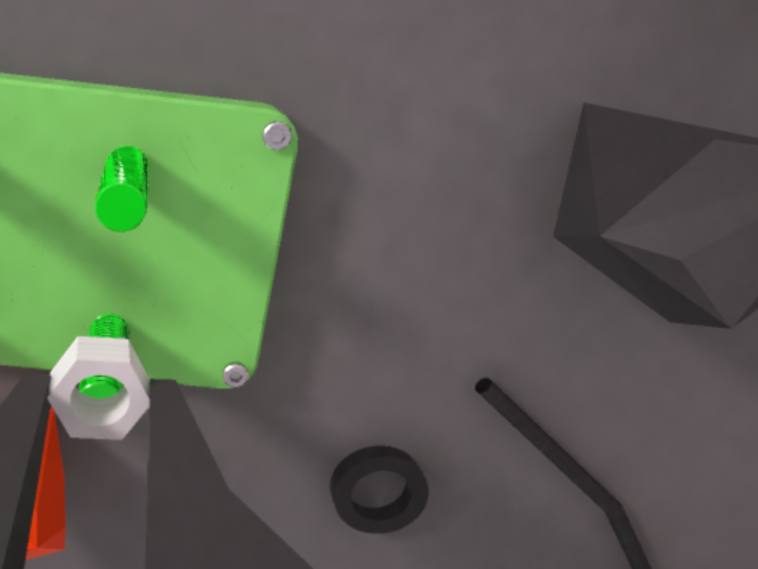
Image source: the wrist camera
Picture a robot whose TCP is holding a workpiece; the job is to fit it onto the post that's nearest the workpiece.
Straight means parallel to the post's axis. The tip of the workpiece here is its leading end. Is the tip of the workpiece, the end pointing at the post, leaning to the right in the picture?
No
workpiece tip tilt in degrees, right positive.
-4
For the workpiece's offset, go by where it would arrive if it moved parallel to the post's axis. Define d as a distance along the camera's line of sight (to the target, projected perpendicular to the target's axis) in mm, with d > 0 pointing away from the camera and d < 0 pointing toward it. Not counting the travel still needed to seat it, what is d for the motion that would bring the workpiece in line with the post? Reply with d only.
12.1
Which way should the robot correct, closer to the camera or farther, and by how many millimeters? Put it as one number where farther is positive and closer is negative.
+12.1 mm
